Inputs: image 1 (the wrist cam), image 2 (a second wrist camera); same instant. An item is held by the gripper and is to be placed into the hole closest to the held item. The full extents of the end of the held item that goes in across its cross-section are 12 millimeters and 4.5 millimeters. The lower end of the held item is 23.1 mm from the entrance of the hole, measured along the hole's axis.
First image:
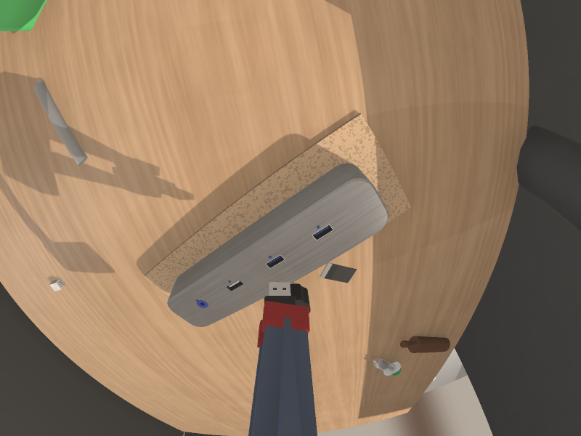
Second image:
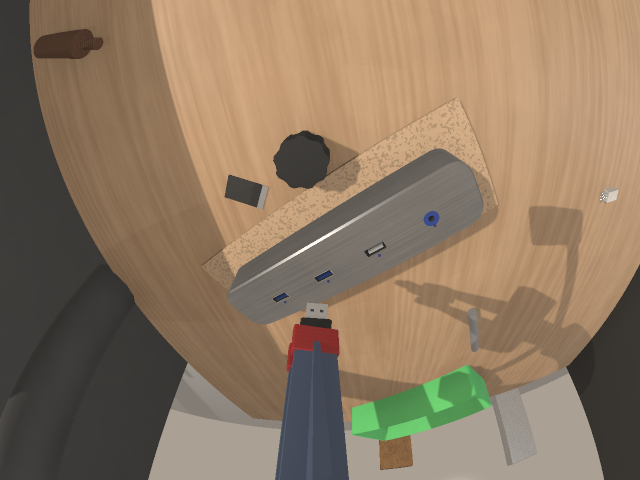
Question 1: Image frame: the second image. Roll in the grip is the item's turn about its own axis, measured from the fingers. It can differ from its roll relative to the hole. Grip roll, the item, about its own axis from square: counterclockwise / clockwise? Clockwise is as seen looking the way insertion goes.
counterclockwise

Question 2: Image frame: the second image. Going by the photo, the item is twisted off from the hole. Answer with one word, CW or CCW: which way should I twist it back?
CCW

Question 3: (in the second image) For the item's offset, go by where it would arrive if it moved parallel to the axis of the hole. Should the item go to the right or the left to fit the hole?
It should go to the right.

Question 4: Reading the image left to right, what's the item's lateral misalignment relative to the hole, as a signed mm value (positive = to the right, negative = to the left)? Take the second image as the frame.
-2.4 mm

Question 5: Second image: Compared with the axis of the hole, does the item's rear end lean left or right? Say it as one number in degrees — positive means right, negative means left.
0

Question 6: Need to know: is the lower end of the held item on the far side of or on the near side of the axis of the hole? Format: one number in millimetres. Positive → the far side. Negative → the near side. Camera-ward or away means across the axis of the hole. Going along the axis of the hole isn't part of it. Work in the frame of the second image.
2.1
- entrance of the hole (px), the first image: (275, 261)
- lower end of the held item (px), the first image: (279, 284)
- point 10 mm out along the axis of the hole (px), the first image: (275, 272)
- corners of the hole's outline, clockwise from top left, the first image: (265, 263), (280, 255), (284, 259), (270, 268)
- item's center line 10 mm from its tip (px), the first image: (279, 297)
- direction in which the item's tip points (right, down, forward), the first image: [-0.05, -0.50, 0.86]
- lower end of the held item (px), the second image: (317, 305)
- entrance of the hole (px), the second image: (323, 276)
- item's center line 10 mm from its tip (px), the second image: (316, 319)
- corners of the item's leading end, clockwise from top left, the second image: (307, 302), (328, 303), (327, 308), (306, 307)
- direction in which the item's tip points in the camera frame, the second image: [0.05, -0.56, 0.83]
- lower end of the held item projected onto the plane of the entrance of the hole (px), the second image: (319, 278)
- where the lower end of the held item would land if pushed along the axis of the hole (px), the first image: (278, 259)

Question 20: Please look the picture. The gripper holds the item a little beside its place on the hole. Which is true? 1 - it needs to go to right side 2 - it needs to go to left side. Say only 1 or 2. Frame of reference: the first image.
2

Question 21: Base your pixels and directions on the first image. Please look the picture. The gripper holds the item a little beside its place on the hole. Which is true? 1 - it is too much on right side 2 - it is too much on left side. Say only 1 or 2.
1
